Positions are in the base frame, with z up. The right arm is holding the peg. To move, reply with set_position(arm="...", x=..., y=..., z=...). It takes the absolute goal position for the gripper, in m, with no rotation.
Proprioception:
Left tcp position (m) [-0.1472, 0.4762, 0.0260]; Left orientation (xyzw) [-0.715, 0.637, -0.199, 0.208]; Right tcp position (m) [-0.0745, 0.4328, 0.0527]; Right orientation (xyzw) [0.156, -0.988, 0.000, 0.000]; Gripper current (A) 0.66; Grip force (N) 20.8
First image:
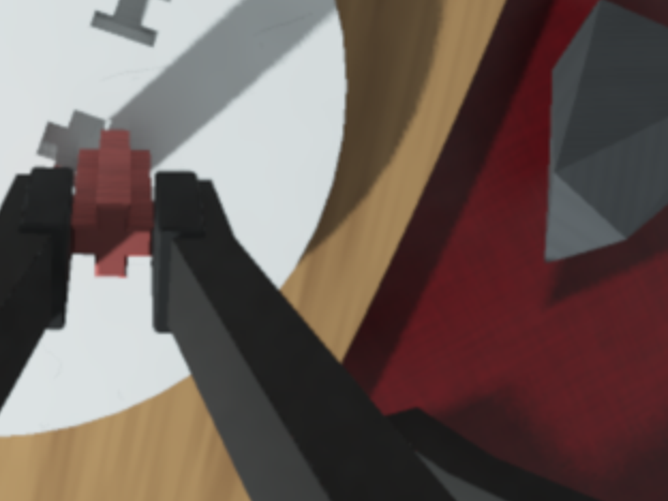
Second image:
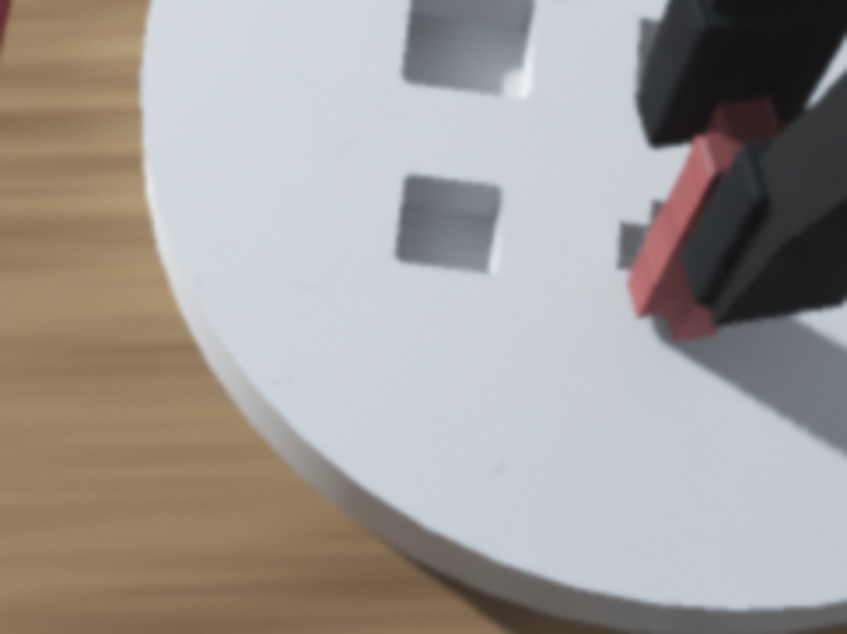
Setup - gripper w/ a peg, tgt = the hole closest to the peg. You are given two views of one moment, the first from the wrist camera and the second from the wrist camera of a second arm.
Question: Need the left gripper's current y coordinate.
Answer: 0.4762 m

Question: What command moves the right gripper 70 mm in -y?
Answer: set_position(arm="right", x=-0.0745, y=0.3628, z=0.0527)
